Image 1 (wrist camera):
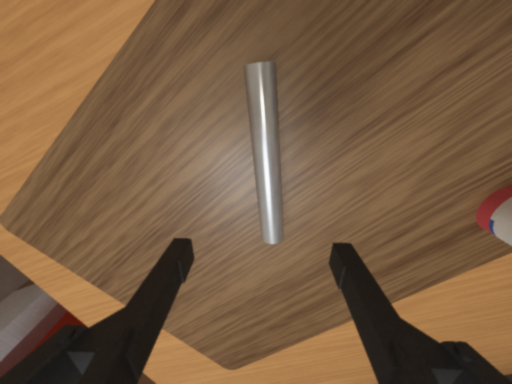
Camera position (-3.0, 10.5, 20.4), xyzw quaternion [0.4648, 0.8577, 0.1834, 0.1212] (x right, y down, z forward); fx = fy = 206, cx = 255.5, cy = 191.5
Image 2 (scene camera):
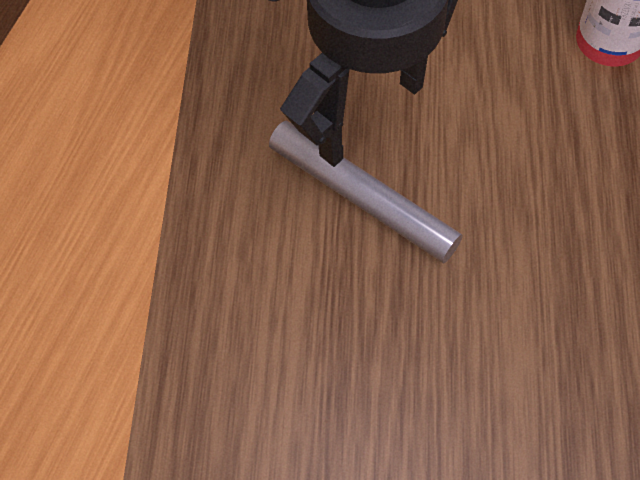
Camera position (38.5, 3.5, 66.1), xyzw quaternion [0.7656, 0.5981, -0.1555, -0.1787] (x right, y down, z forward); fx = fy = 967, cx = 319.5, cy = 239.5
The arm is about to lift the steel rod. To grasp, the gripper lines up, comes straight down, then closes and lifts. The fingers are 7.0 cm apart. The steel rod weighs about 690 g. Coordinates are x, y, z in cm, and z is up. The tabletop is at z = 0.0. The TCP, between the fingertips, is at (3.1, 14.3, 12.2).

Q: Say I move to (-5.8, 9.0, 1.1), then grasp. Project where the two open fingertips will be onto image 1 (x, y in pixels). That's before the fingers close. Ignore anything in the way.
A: (224, 49) and (314, 49)

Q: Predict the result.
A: The fingers miss it, and close on air.

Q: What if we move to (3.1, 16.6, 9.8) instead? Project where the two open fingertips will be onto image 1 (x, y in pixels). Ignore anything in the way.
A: (236, 239) and (347, 243)

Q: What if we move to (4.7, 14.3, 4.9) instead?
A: (211, 204) and (292, 205)

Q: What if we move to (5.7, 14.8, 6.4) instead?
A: (206, 224) and (292, 226)

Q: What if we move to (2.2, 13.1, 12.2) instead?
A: (178, 226) and (323, 230)
